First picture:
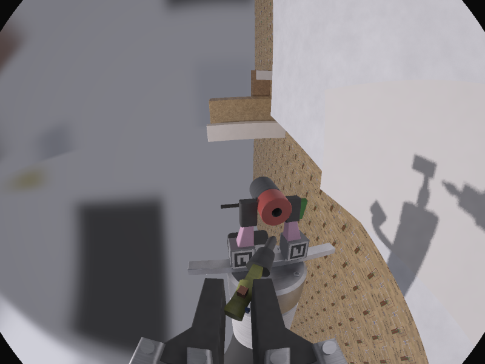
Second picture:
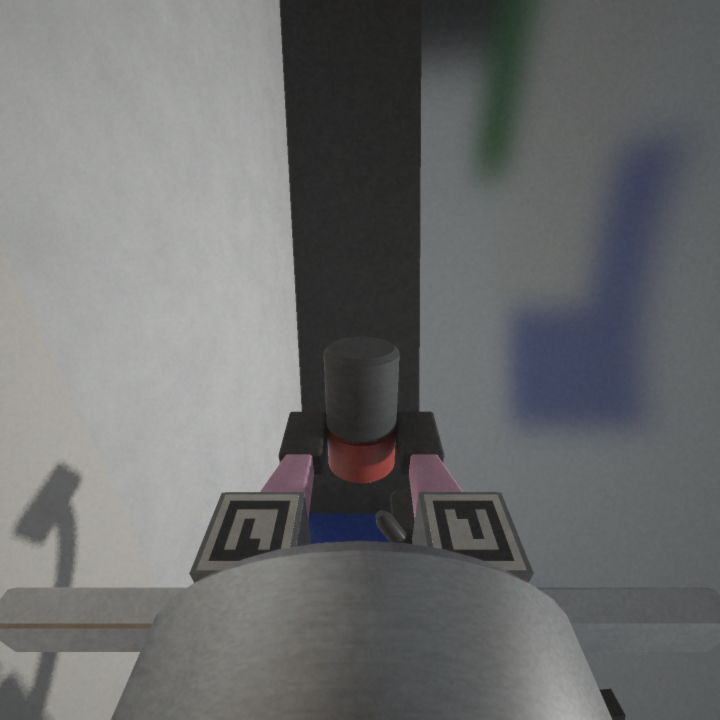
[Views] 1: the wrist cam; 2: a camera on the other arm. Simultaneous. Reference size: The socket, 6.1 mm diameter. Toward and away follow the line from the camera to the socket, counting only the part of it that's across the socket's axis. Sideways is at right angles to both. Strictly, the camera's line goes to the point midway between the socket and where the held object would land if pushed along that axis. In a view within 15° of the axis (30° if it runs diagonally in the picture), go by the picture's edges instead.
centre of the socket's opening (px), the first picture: [276, 212]
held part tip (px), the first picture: [273, 237]
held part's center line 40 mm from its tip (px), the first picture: [241, 299]
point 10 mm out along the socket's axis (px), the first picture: [282, 222]
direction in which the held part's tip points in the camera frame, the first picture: [0.45, -0.47, 0.76]
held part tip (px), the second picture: [379, 514]
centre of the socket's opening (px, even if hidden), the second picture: [361, 461]
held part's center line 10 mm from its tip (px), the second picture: [398, 537]
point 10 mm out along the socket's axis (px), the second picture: [361, 486]
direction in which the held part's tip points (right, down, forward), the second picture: [-0.58, -0.79, -0.18]
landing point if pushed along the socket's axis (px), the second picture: [380, 478]
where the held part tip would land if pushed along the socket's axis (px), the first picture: [267, 224]
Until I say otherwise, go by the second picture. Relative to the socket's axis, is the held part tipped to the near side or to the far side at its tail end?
near side
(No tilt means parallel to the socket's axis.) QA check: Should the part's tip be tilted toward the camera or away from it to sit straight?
The tip should be tilted 9° toward the camera.
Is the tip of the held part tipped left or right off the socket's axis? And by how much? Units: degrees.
left, 36°
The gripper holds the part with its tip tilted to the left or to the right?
The tip is tilted to the left.
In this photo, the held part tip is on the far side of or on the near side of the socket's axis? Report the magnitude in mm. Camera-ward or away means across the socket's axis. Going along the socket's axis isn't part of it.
near side, 7.6 mm
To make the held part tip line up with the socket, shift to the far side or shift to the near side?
far side
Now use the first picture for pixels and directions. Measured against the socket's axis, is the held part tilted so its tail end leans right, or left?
left
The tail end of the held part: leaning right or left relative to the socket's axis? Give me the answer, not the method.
left
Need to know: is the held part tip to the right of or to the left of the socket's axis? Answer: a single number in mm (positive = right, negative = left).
-8.4
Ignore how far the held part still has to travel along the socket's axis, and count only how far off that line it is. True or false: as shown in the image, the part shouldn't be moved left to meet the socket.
True
